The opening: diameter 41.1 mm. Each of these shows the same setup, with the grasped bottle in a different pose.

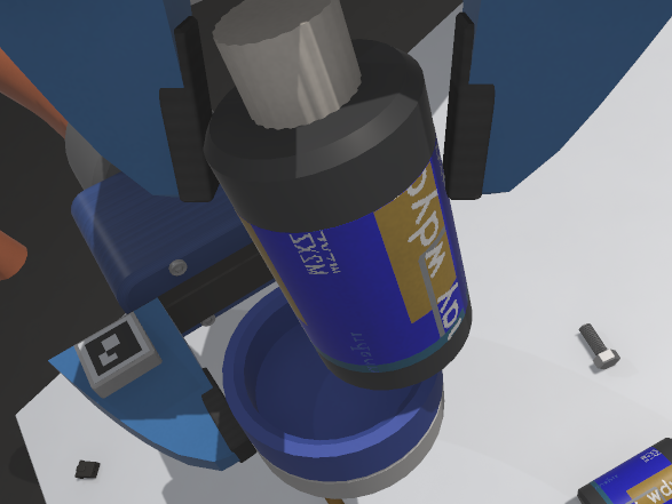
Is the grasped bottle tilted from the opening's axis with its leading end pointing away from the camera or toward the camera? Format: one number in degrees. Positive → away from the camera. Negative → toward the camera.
-2

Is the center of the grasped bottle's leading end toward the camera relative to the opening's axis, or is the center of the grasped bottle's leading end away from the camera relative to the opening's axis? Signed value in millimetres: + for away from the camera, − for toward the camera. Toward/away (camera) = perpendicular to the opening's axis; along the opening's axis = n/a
-3.6

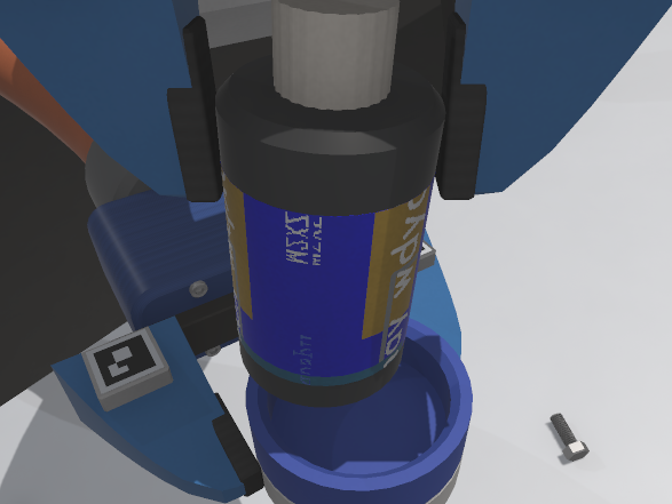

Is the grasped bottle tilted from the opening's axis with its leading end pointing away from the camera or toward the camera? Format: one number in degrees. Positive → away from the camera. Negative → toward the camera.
1

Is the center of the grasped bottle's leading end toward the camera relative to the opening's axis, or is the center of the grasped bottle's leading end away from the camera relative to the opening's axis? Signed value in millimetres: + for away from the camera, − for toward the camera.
0.2

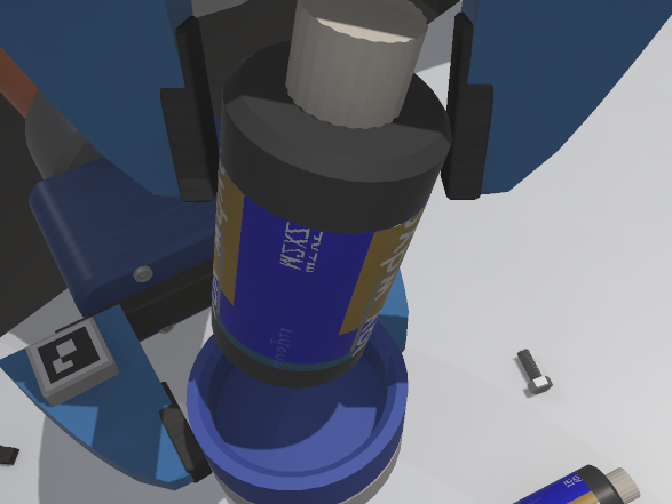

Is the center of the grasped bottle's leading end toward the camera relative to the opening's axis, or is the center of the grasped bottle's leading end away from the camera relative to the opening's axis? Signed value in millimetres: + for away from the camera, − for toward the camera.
5.2

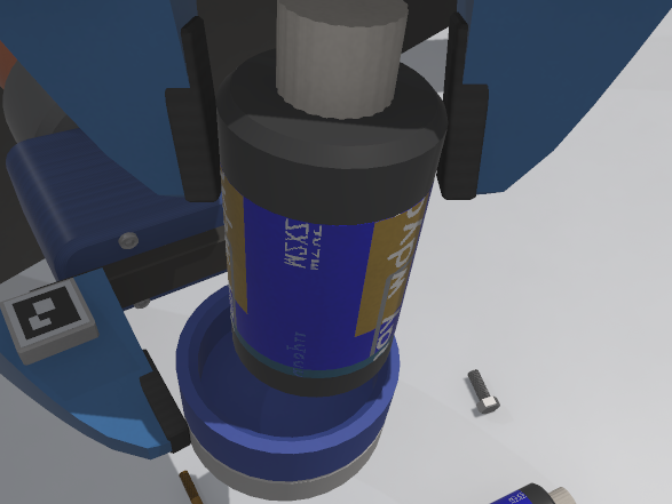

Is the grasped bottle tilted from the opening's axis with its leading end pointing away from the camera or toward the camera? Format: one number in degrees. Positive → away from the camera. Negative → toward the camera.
0

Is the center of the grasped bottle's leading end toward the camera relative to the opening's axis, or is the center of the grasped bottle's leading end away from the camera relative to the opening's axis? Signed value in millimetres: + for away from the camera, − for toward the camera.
-2.3

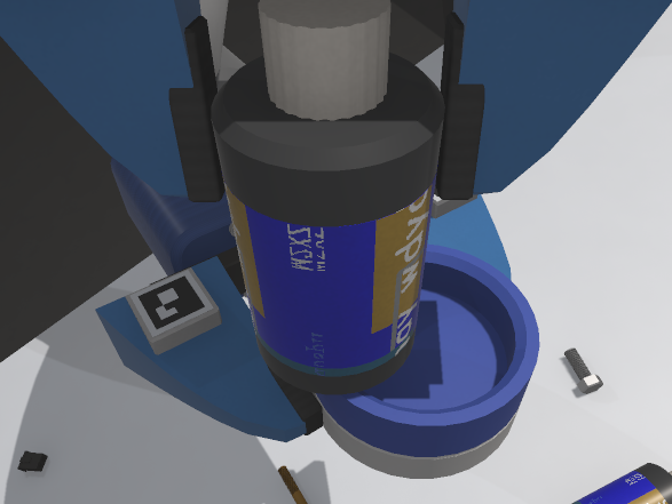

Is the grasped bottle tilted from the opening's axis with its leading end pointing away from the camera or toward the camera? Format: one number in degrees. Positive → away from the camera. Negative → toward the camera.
1

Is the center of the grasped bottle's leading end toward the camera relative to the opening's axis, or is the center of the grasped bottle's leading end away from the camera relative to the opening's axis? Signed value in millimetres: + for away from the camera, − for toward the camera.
-4.1

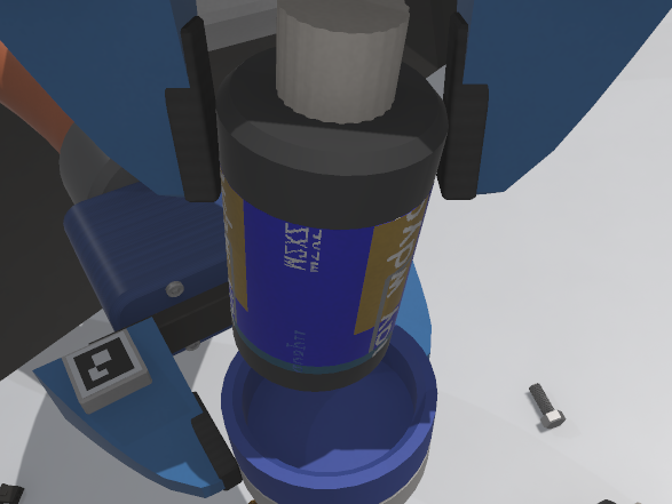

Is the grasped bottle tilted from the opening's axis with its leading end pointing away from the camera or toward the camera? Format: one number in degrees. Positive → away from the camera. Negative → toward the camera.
4

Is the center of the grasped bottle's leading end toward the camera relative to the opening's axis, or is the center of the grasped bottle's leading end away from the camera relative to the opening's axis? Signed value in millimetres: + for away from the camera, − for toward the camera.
2.5

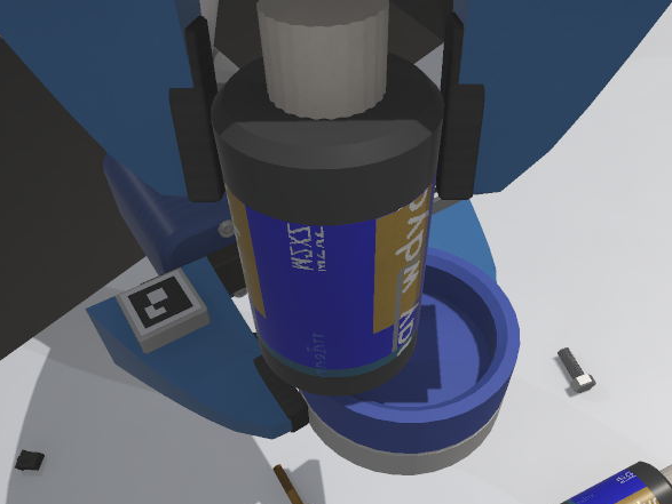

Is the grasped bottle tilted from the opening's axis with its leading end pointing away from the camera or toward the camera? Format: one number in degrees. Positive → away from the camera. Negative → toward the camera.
0

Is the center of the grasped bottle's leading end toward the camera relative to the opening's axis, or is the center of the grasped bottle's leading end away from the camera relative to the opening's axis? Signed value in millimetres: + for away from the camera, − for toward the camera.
-5.5

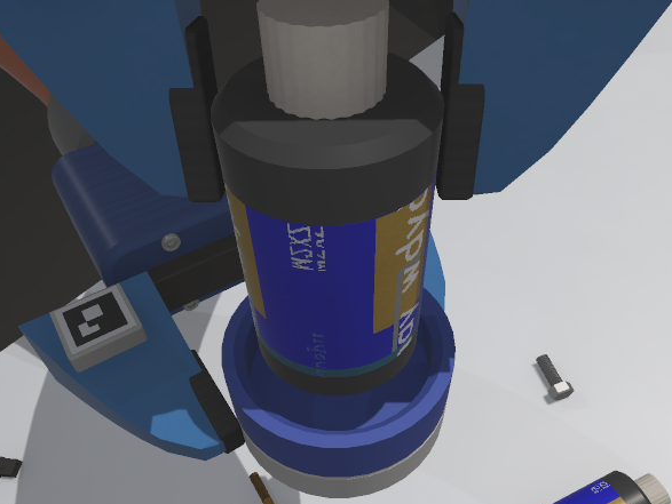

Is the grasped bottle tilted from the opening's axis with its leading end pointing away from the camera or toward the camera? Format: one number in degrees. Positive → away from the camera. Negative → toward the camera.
0

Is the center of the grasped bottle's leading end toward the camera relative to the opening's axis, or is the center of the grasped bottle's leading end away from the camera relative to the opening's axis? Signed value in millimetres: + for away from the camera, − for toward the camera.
0.0
